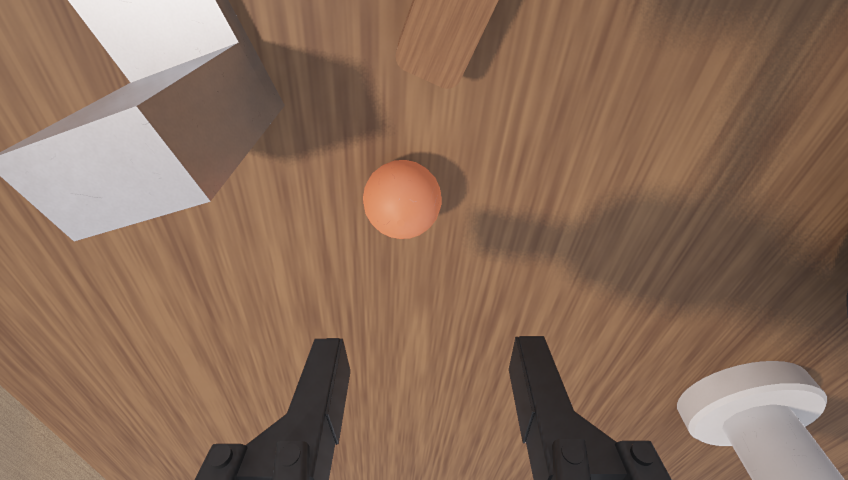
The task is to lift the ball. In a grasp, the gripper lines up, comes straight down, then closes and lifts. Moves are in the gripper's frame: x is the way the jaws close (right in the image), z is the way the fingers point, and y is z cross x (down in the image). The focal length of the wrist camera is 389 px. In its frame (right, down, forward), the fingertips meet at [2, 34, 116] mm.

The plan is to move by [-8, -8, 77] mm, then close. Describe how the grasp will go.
It's held firmly, and lifts cleanly.

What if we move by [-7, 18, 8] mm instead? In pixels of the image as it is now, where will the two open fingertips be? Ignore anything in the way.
[337, 365] and [479, 364]
